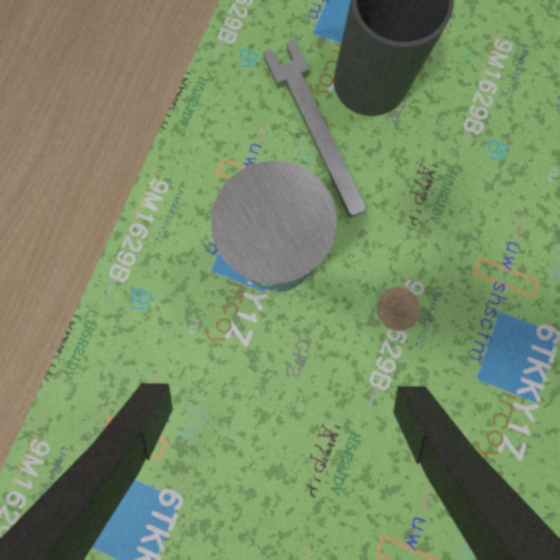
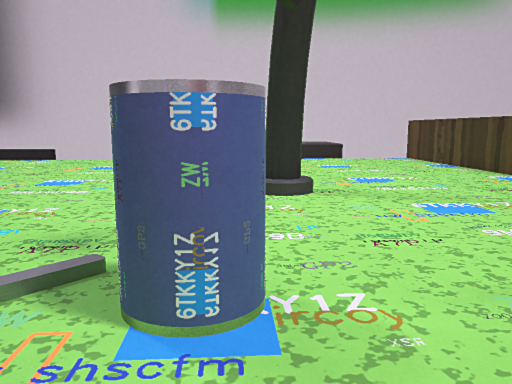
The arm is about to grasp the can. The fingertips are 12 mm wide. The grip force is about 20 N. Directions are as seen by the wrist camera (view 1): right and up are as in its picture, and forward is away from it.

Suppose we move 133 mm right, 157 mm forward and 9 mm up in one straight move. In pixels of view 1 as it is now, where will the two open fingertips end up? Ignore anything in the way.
(385, 315) and (473, 315)

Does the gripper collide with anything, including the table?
No.

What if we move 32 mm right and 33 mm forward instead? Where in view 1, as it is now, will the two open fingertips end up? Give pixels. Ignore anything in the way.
(267, 367) and (436, 369)

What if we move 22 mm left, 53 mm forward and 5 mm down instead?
(167, 365) and (313, 367)

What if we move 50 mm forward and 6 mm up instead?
(207, 347) and (356, 348)

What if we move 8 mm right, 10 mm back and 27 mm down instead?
(186, 495) and (434, 499)
